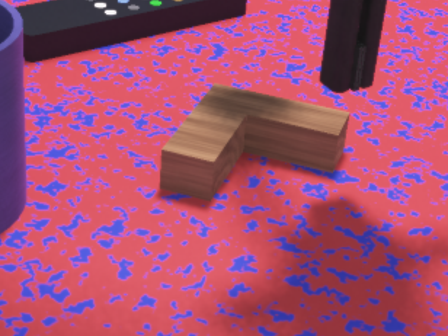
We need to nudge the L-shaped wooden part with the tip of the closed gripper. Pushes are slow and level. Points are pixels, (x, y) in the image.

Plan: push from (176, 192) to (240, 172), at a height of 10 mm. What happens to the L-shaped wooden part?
It slides, and turns counterclockwise by about 15° (seen from above).
